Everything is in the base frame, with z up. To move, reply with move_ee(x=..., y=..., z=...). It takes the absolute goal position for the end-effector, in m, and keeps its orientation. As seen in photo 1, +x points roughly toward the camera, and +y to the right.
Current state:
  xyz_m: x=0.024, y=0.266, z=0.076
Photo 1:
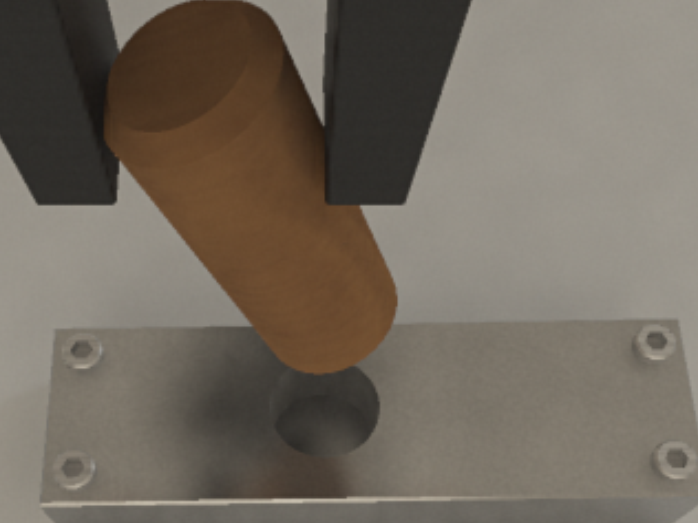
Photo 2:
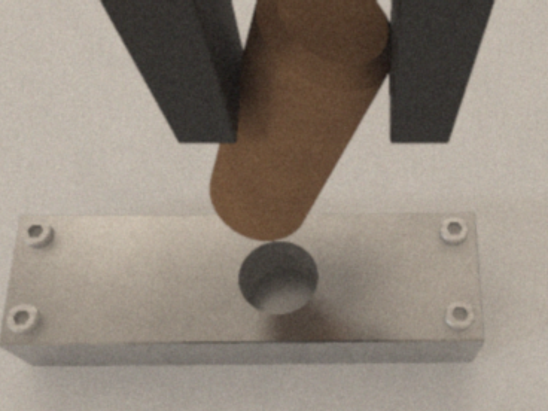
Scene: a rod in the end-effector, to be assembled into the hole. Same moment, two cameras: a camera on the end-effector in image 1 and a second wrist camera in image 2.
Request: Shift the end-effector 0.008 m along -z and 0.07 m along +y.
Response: move_ee(x=0.024, y=0.336, z=0.068)
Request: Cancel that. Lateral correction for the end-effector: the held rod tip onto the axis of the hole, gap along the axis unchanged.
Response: move_ee(x=0.023, y=0.266, z=0.076)
